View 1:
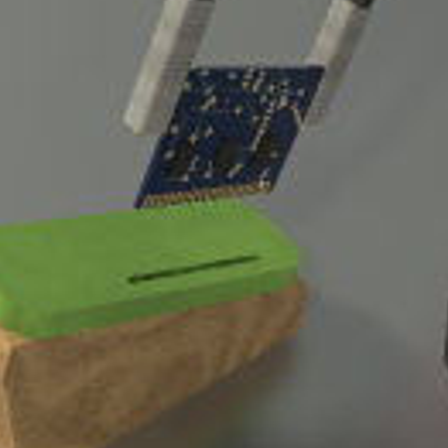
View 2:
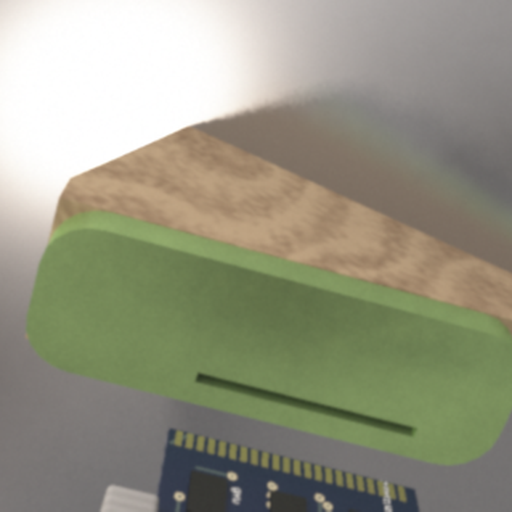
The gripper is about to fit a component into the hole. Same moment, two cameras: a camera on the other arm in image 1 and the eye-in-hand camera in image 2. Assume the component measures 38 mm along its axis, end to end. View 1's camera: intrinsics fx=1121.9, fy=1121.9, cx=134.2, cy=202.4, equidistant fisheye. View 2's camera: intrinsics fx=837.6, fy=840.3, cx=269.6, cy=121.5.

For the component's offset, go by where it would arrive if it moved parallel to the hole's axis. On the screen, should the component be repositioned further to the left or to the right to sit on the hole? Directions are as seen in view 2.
It should be repositioned further to the right.
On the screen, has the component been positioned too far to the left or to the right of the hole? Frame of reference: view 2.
It has been positioned too far to the left.
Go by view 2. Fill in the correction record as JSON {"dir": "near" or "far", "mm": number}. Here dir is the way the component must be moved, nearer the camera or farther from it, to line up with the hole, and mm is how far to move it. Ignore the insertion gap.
{"dir": "far", "mm": 4.1}
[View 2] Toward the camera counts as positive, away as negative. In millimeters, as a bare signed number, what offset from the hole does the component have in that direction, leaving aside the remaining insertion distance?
4.1
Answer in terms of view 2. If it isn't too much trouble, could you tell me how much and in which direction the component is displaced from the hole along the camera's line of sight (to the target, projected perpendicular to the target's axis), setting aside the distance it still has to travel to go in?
4.1 mm toward the camera
